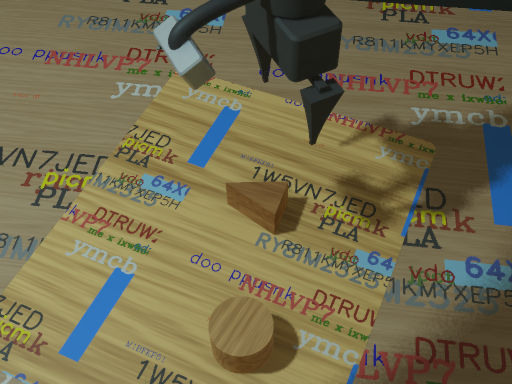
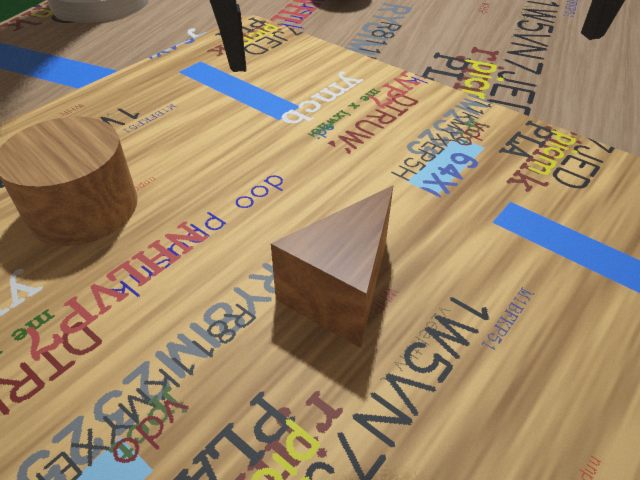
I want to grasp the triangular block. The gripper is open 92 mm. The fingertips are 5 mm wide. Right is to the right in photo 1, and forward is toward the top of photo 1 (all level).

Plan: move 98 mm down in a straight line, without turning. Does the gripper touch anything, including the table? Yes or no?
No
